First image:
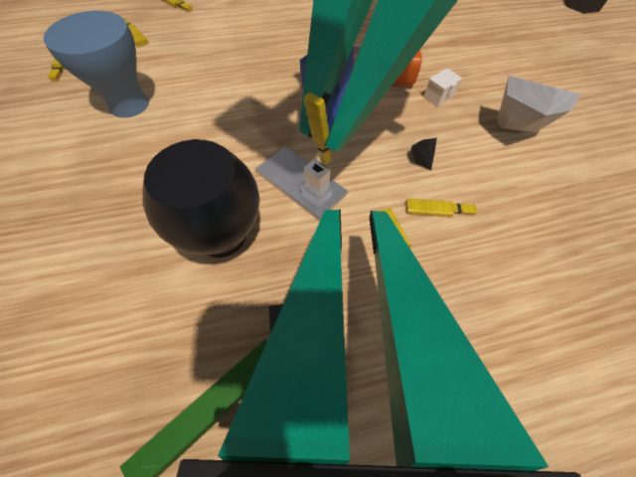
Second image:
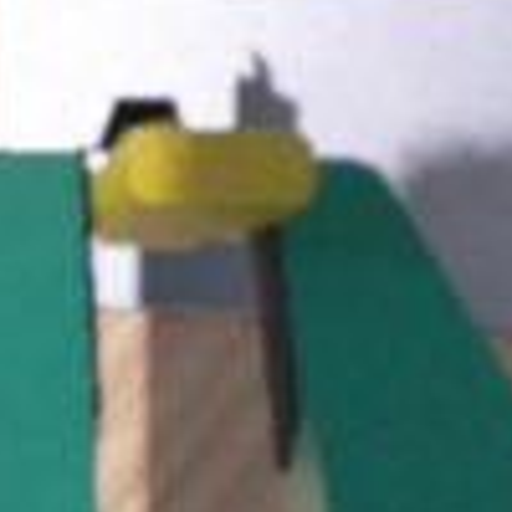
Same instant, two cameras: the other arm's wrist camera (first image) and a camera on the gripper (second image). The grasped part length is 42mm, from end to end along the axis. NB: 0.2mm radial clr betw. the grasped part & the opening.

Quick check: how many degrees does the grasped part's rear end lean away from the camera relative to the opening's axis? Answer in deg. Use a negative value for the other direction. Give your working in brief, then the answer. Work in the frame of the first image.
If it were straight, the grasped part would be seen about 43° from end-on
It's seen about 40° from end-on
Its rear end leans 43 - 40 = 3° towards the camera, so its tip points away from the camera
Answer: -3
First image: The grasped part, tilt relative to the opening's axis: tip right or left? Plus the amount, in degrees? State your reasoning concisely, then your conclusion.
Tip at (325, 160)
30 mm back along its center line: (317, 120)
If it were straight, that would be at (327, 117)
The difference has a component of 10.0 px left
At about 2.09 px/mm, that's 10.0 / 2.09 = 4.8 mm
Its rear end leans asin(4.8 / 30) = 9° that way, so its tip points right
Answer: Right, 9°
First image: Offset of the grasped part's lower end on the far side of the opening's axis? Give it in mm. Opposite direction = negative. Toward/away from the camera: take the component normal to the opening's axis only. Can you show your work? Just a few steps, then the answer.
Tip at (325, 160), opening at (317, 168)
Gap along the axis ≈ 0.6 mm
Pushed straight in, it lands at (325, 161)
Its miss has a component of 7.3 px away from the camera
Scale that way ≈ 1.36 px/mm
Offset = 7.3 / 1.36 = 5.4 mm
Answer: 5.4
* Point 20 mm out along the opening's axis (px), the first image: (318, 141)
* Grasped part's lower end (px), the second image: (141, 222)
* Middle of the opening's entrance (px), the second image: (144, 125)
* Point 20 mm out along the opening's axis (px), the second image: (145, 135)
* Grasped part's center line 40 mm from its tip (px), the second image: (216, 170)
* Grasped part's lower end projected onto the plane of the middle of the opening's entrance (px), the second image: (141, 221)
